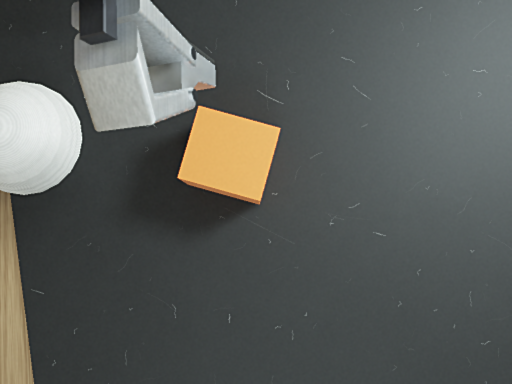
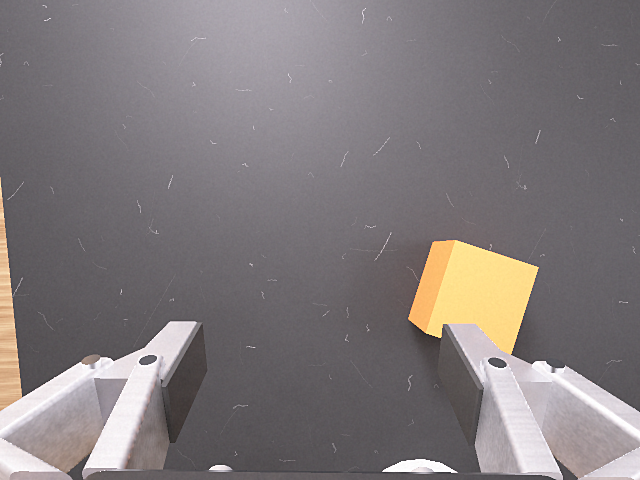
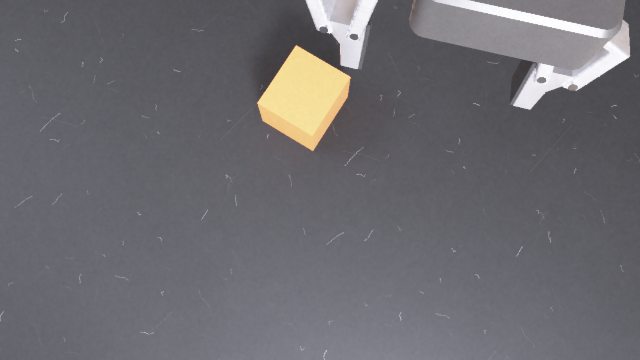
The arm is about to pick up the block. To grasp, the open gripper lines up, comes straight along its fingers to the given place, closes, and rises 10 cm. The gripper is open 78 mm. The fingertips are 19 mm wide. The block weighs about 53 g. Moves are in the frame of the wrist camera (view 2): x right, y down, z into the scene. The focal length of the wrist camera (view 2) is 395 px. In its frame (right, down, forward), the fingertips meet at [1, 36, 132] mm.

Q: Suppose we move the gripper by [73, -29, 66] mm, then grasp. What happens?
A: It's held firmly, and lifts cleanly.

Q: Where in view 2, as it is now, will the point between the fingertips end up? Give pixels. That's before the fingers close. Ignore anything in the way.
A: [467, 253]

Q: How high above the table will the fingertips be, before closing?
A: 12 mm

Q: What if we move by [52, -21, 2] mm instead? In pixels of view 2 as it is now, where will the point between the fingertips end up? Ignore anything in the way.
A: [477, 282]

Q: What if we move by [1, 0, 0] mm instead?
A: [326, 347]

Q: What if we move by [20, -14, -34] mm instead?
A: [402, 328]

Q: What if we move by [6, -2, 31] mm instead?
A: [335, 320]

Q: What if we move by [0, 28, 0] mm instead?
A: [322, 432]

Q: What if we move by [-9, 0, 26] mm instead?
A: [298, 329]

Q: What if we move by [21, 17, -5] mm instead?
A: [388, 403]
